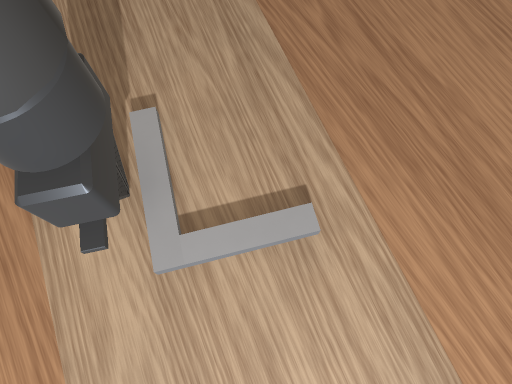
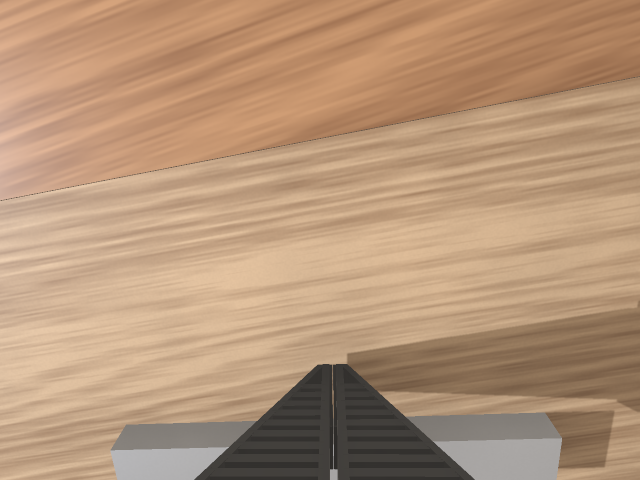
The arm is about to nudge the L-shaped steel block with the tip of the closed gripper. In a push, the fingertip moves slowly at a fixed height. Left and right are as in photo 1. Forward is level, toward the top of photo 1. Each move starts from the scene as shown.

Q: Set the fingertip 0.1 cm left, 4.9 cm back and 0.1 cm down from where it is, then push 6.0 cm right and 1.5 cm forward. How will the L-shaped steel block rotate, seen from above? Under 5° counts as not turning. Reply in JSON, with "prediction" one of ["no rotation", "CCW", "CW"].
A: {"prediction": "CCW"}

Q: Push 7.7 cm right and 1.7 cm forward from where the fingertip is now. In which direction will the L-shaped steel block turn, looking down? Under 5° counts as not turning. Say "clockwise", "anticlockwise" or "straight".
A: clockwise

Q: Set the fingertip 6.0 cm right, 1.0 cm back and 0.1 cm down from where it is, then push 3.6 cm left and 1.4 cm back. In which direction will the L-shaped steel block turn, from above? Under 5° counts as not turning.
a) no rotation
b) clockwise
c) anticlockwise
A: a

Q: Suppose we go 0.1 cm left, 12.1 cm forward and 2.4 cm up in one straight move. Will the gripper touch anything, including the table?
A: No

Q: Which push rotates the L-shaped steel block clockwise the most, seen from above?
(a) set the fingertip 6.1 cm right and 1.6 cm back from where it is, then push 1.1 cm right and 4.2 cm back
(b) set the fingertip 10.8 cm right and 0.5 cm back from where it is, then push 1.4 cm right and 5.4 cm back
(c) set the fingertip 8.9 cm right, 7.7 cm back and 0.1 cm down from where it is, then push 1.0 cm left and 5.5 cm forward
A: (b)

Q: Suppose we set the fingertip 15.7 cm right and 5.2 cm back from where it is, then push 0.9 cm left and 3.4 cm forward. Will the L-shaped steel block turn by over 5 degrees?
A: Yes.

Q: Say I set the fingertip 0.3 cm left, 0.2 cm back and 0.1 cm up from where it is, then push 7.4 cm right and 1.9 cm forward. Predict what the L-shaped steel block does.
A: It slides, and turns clockwise by about 25° (seen from above).

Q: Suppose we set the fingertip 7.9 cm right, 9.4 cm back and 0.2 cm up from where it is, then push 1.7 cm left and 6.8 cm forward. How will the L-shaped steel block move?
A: It slides along with almost no turn.

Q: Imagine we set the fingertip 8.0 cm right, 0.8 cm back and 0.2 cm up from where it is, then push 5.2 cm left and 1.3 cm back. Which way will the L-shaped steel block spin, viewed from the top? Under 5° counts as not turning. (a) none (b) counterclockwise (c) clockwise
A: a

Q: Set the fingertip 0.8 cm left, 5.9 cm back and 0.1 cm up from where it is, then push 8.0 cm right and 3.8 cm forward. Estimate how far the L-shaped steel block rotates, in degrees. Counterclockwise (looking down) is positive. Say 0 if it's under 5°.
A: 22

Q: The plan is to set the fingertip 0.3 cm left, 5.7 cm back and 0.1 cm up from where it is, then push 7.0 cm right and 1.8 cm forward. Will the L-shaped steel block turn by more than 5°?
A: Yes

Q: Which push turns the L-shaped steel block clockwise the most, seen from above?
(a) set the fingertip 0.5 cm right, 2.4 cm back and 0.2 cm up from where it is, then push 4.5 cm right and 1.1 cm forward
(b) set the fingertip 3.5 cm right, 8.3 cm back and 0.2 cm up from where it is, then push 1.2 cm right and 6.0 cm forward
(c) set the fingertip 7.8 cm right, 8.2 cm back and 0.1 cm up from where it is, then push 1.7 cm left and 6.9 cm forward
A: (b)

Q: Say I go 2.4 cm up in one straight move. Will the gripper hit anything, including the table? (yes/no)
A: no

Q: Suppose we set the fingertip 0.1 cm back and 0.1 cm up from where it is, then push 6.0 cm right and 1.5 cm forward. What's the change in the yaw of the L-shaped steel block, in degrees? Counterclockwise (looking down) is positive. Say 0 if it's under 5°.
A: -20
